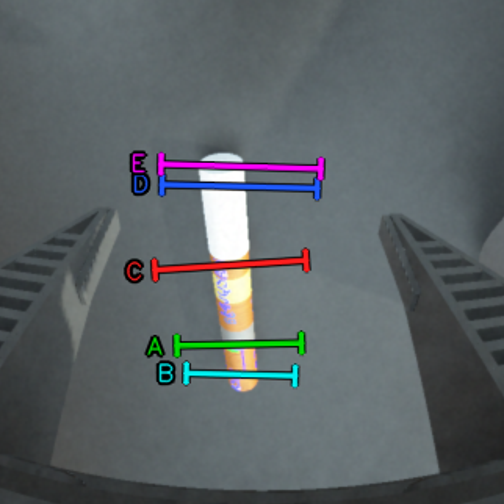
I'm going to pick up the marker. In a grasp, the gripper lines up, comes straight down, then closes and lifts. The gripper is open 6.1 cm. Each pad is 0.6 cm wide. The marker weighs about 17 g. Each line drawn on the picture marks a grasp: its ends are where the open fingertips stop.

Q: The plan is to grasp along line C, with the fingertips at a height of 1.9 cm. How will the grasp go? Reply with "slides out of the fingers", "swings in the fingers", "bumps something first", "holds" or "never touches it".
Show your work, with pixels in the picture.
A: Open fingertips: (154, 270) and (306, 260)
Way in: clear.
Between the pads: nothing. They close 0.3 cm short of it.
Answer: never touches it
